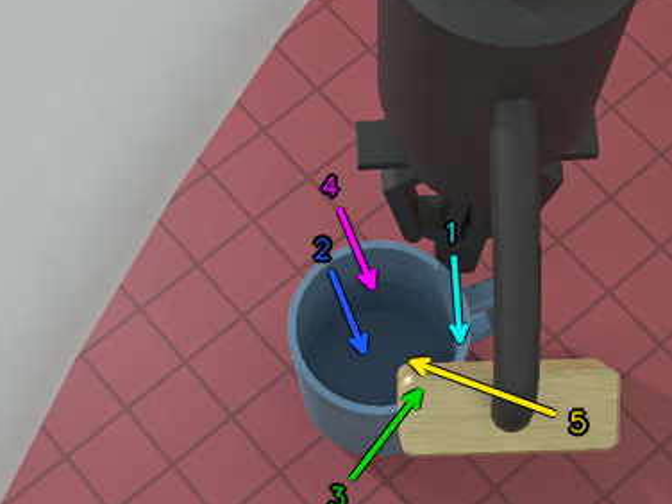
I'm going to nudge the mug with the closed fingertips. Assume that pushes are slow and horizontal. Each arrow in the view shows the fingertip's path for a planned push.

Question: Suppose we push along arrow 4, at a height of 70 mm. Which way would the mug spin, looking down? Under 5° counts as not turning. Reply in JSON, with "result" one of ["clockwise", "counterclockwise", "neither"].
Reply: {"result": "neither"}
